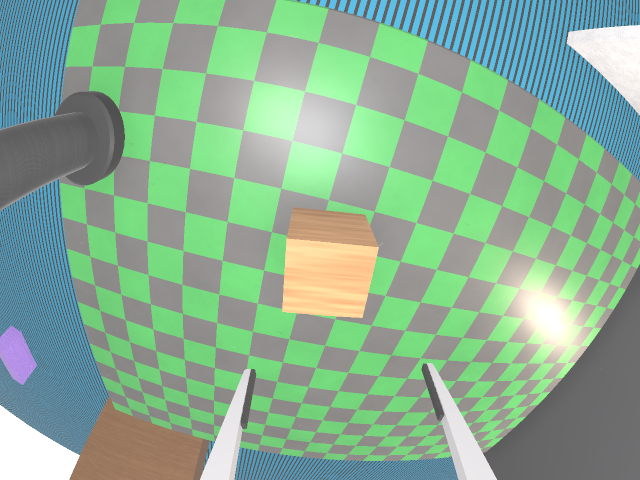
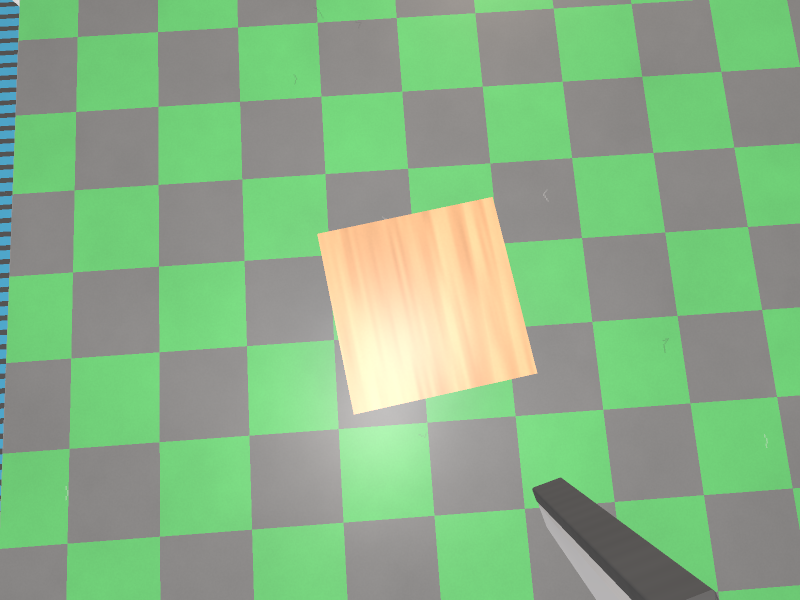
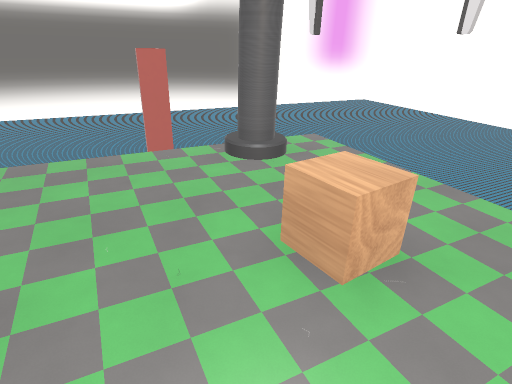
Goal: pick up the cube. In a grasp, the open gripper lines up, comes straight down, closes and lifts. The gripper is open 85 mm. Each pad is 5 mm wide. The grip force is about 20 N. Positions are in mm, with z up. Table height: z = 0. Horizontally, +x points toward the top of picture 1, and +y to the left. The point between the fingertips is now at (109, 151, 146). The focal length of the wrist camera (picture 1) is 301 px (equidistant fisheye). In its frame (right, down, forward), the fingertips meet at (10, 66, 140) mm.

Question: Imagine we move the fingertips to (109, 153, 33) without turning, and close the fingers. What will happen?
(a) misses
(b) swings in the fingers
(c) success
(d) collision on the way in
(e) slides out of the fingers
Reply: c

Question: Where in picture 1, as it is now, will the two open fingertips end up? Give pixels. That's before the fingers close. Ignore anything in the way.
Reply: (275, 260) and (379, 259)

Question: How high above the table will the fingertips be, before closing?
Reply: 33 mm
